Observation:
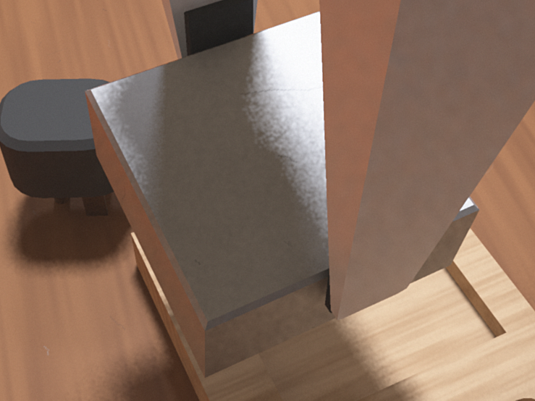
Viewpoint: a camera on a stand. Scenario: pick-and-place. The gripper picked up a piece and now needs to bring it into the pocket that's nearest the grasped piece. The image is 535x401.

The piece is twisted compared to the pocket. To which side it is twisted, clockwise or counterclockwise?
Counterclockwise
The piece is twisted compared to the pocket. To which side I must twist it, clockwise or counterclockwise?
Clockwise
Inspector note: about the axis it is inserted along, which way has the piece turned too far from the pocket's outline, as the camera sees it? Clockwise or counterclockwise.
counterclockwise
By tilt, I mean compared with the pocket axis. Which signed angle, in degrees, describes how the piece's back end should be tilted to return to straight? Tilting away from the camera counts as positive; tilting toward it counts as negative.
+6°
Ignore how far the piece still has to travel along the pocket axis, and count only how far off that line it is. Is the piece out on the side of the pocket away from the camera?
No
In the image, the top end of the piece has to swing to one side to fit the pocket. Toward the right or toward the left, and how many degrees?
Toward the left, 3°
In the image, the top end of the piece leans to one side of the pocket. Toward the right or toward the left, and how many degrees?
Toward the right, 3°
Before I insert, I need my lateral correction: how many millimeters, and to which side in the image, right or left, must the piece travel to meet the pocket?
20 mm, right
